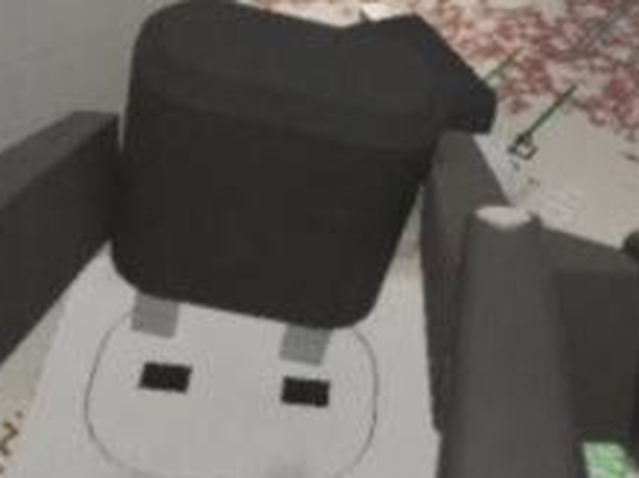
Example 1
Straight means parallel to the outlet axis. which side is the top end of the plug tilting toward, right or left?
right
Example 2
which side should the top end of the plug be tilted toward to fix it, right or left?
left
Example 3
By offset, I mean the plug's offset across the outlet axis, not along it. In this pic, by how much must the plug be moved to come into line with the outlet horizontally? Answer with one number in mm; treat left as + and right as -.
-1.5 mm
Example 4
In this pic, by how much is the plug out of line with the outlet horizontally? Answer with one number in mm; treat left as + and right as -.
+1.5 mm
